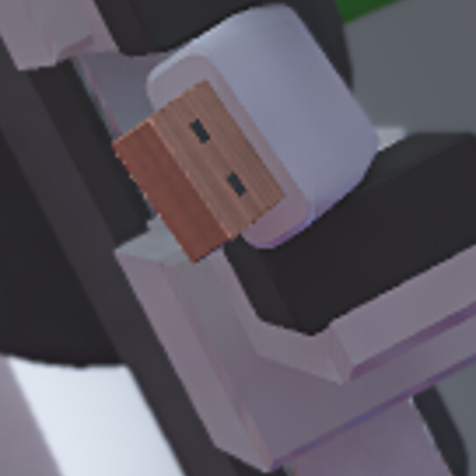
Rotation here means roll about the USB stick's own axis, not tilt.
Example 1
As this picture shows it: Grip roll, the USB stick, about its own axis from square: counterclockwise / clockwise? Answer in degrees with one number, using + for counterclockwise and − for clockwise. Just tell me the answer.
8

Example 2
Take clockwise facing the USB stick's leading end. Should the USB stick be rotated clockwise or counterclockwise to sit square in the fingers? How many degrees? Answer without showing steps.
8° clockwise
